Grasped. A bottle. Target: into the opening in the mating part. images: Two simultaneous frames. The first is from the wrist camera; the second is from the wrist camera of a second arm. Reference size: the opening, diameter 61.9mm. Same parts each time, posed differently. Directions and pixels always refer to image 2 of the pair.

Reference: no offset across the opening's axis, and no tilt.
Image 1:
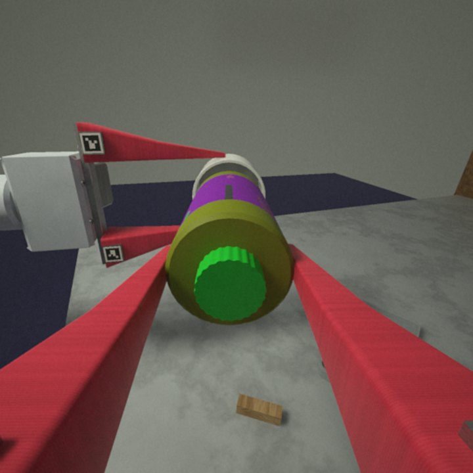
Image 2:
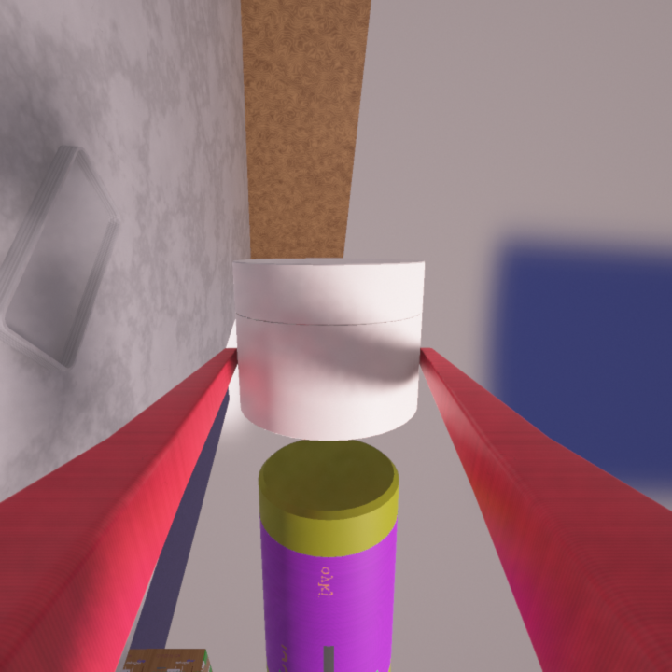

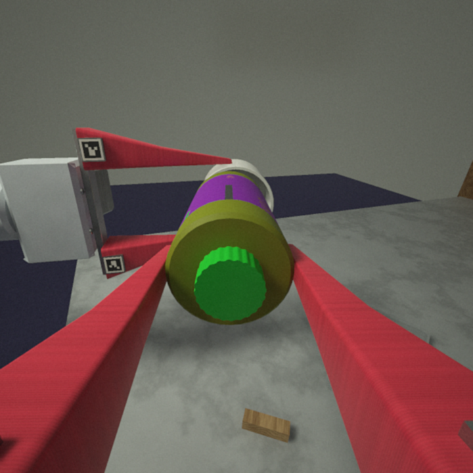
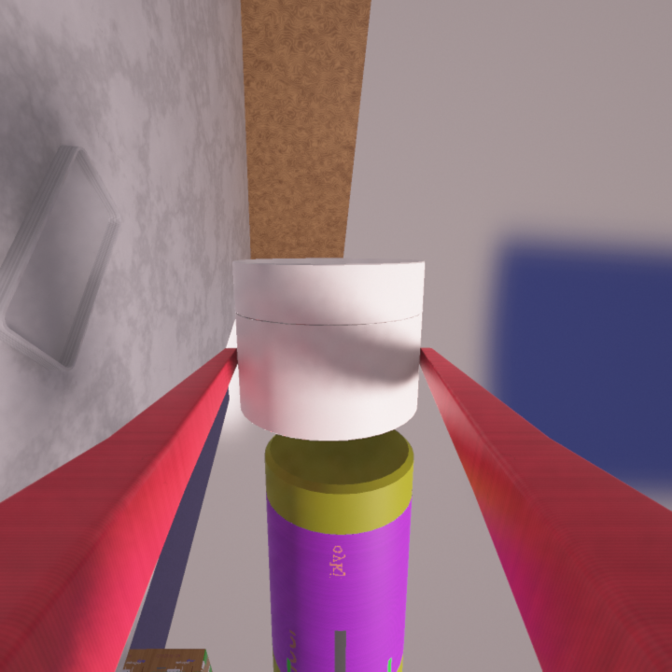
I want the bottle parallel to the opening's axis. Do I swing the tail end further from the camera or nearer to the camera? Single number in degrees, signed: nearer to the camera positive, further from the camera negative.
0

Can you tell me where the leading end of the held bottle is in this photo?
[339, 443]

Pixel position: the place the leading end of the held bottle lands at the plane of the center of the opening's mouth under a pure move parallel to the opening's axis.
[339, 404]

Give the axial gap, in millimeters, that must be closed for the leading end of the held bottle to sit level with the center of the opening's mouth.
15.9 mm

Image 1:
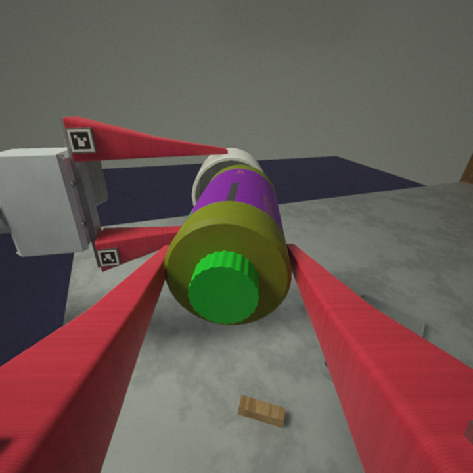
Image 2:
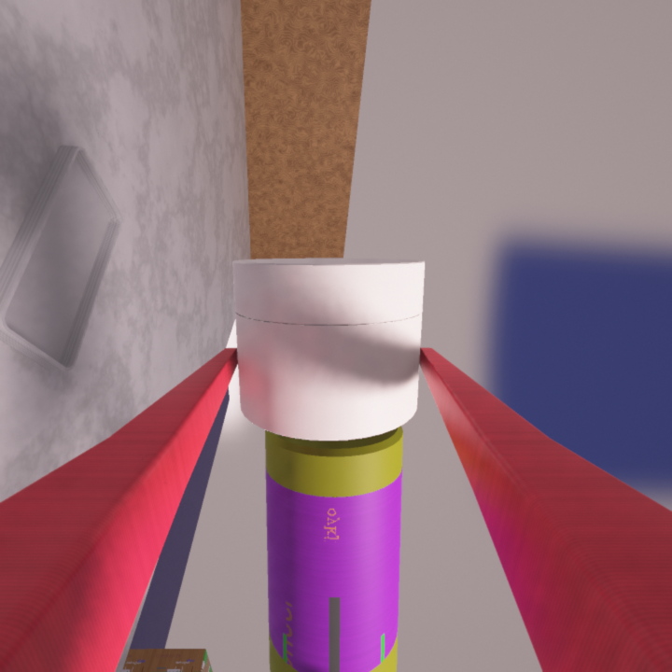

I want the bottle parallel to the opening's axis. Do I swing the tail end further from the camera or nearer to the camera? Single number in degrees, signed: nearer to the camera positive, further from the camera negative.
-6

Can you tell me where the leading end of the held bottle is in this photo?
[333, 422]

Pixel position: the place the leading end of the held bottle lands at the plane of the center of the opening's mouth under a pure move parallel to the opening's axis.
[334, 391]

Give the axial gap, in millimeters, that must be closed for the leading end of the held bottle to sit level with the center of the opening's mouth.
13.4 mm

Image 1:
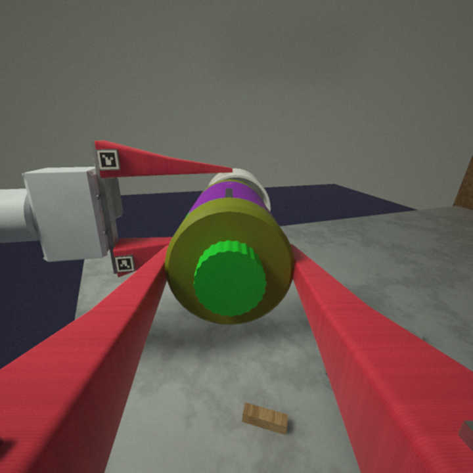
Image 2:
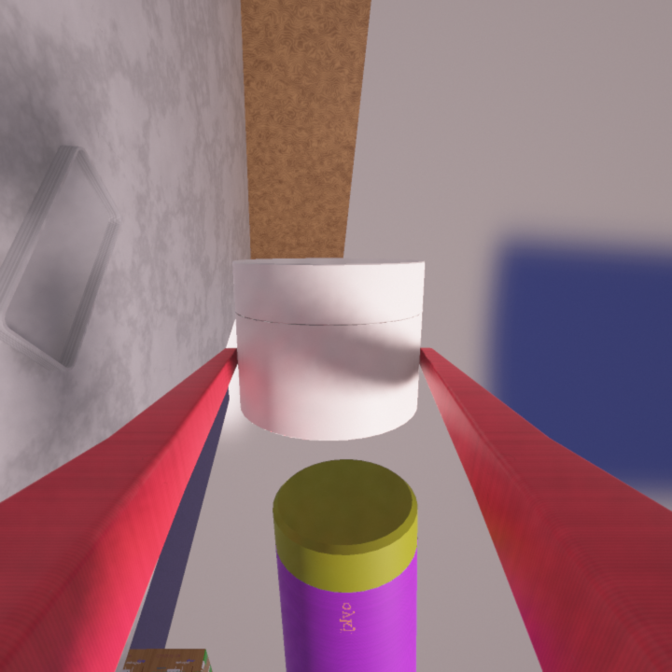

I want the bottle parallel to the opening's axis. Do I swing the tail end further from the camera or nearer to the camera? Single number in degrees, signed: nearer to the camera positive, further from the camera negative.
0

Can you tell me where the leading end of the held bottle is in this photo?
[344, 494]

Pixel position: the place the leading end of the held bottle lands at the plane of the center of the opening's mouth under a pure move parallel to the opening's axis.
[345, 405]

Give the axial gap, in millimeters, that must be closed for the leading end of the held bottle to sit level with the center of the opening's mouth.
37.9 mm
